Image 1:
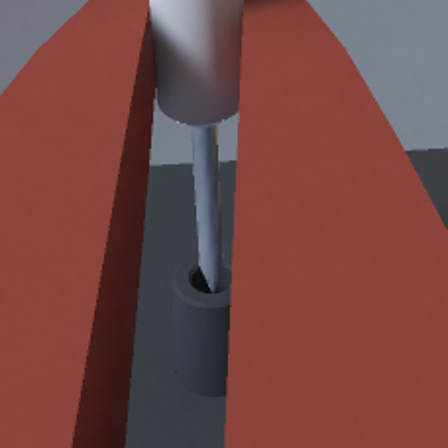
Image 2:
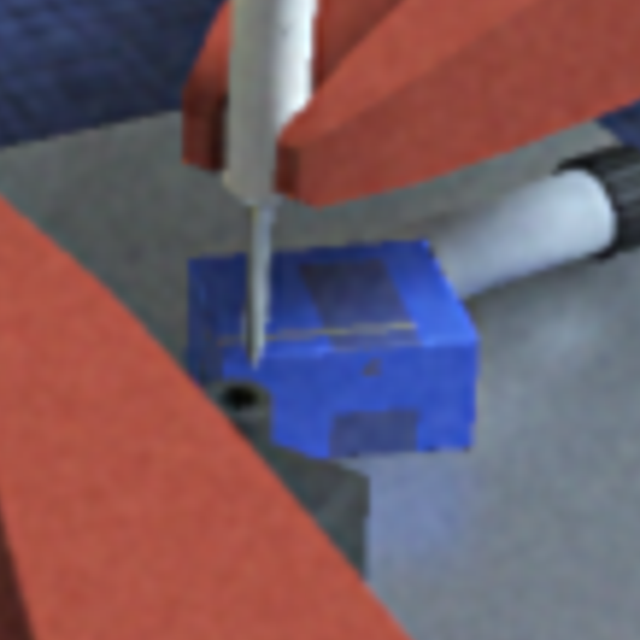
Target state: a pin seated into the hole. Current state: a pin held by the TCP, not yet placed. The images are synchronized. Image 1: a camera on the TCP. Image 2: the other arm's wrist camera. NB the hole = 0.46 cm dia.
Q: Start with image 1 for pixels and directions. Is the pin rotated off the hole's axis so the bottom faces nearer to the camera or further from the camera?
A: Further
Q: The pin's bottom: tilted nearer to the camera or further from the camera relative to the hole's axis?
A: Further
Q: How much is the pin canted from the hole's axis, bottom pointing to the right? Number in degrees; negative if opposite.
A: 1
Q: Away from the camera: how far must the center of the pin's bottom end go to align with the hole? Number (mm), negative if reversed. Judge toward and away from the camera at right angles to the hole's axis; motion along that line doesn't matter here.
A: 4.2
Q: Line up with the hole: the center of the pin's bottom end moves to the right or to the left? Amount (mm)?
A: 0.0 mm
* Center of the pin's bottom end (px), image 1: (213, 291)
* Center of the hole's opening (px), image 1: (212, 276)
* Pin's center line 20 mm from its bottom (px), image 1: (204, 144)
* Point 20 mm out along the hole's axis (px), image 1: (207, 129)
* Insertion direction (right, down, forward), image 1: [0.00, 0.88, 0.47]
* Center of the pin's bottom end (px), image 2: (252, 367)
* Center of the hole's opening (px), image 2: (235, 396)
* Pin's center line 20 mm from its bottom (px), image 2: (260, 227)
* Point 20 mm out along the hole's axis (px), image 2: (237, 257)
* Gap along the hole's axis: 1.7 mm
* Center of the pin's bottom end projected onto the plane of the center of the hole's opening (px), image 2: (252, 379)
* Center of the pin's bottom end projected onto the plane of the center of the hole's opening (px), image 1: (213, 303)
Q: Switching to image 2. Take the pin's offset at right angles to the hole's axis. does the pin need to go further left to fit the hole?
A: yes
